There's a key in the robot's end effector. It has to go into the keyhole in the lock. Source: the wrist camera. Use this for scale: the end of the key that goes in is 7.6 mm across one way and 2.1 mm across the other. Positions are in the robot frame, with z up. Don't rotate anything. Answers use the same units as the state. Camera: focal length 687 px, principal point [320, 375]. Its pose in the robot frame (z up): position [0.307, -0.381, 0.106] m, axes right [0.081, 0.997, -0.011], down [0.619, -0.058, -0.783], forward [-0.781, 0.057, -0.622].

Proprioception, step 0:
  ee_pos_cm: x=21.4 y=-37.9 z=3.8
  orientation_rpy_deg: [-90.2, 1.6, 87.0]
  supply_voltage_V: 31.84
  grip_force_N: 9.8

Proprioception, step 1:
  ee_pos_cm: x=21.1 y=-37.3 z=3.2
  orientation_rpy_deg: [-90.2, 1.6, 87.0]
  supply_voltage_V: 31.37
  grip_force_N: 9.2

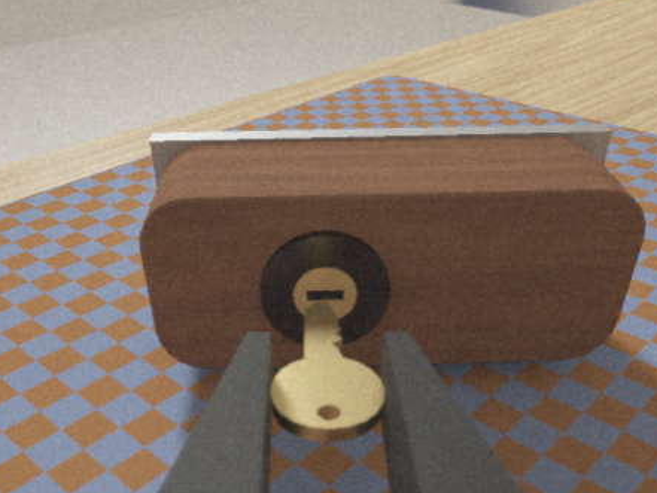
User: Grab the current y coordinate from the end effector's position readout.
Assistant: -37.3 cm
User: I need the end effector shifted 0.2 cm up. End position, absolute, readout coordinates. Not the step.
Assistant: x=21.1 y=-37.3 z=3.4
